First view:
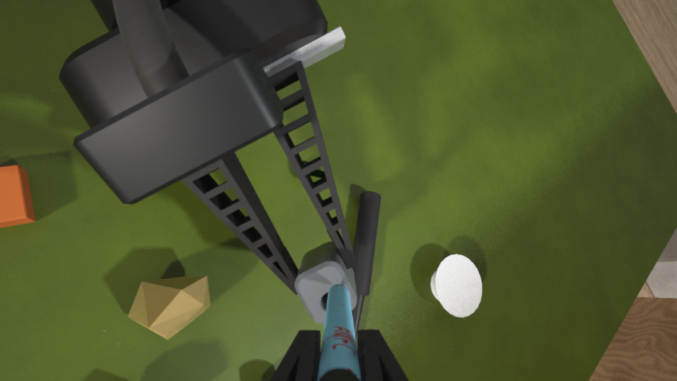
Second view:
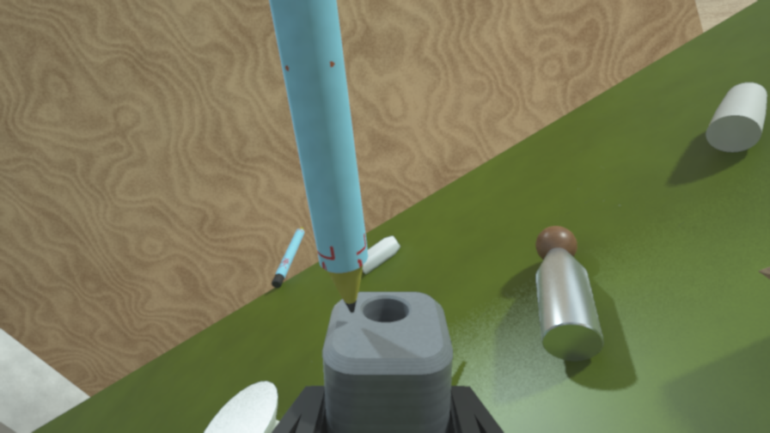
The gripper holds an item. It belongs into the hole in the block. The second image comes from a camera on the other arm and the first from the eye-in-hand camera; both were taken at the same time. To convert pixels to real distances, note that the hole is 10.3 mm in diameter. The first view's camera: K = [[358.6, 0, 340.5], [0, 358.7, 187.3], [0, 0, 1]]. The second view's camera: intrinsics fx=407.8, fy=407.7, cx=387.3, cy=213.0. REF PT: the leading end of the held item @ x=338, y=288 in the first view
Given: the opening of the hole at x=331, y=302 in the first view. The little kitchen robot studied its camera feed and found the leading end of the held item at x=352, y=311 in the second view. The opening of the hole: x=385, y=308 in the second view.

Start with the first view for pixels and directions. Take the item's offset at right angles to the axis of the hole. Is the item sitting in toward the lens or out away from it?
in
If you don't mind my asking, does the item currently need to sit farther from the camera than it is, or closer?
farther
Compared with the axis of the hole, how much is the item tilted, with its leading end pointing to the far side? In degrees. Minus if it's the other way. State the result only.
10
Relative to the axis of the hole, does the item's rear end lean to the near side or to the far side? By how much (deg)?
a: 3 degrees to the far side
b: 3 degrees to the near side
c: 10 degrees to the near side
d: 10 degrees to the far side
c
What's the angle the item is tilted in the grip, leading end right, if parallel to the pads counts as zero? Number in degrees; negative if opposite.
0
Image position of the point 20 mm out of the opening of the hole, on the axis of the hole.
x=330, y=322
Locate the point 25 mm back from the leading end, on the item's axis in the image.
x=338, y=301
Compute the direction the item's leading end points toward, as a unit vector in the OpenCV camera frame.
[-0.01, 0.07, 1.00]
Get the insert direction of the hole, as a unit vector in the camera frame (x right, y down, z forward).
[-0.01, -0.11, 0.99]
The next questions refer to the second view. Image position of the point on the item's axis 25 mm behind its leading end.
x=335, y=203
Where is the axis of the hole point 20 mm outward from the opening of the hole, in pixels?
x=385, y=223
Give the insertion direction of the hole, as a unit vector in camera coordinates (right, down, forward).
[0.00, 0.95, 0.31]
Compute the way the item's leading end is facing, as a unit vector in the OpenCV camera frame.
[0.08, 0.88, 0.46]
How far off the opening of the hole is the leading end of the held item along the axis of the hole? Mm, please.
2.6 mm
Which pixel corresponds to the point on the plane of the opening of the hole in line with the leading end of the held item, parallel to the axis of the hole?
x=352, y=322
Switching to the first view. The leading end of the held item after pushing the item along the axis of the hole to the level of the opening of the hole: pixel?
x=338, y=286
